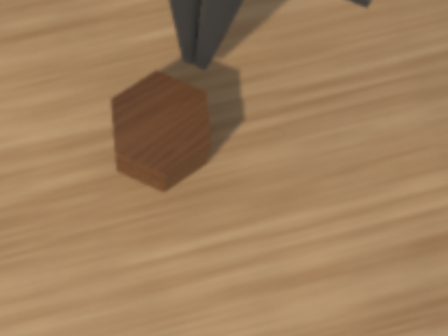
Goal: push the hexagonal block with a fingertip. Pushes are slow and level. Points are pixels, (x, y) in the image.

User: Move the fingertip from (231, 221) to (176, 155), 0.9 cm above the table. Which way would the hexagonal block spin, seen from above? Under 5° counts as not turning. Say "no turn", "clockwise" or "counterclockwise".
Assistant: no turn
